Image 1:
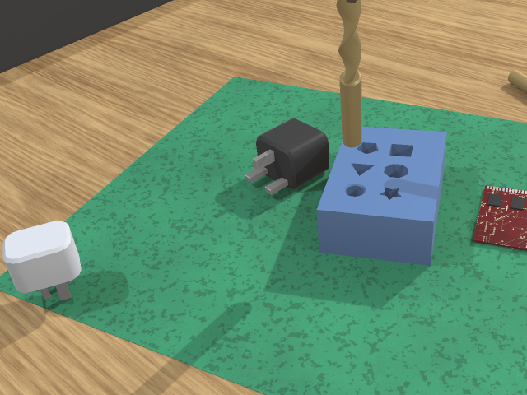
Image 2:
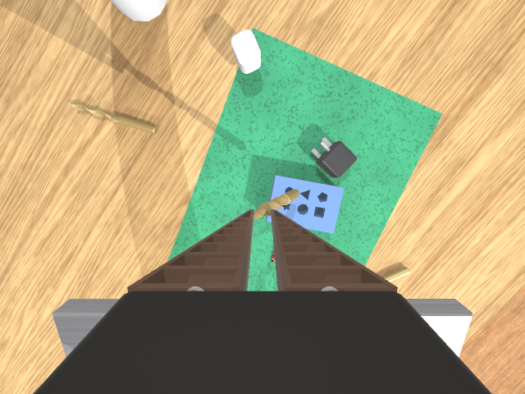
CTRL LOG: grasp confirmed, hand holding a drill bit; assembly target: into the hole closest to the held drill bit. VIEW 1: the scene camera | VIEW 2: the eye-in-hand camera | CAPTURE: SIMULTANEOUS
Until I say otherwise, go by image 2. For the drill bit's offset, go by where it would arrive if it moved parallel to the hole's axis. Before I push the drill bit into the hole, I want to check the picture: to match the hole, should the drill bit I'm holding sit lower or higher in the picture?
lower
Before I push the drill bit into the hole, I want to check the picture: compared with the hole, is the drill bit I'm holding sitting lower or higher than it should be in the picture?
higher
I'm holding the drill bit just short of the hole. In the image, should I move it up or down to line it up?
down
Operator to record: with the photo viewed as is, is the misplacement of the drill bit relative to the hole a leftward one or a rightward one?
Rightward
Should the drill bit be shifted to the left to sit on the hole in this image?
Yes
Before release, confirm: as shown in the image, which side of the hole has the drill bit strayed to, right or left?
Right
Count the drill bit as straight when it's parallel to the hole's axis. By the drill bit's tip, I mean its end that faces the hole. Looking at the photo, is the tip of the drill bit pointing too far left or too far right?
It's pointing too far right.
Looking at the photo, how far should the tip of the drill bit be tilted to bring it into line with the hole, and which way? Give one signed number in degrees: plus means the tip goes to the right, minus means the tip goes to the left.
-21°
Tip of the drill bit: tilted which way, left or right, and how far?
21° to the right
